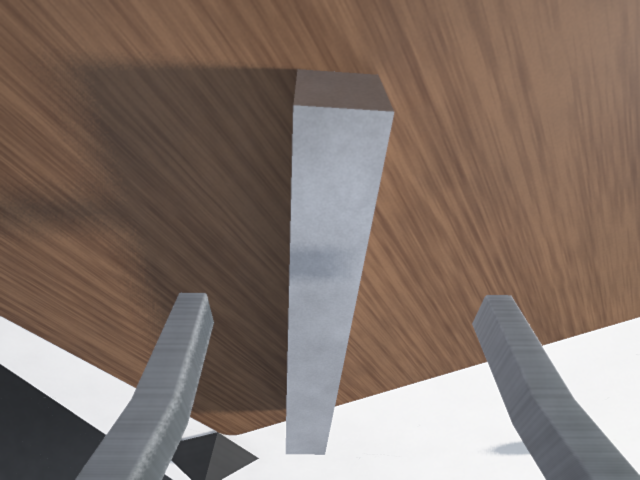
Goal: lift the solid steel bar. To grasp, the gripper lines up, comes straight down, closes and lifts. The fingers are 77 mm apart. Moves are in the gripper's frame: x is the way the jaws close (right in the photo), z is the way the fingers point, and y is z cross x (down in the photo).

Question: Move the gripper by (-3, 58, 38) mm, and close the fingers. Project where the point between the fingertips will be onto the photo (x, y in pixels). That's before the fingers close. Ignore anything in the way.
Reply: (325, 324)

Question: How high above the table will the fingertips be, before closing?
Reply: 10 mm

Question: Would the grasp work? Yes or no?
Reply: Yes
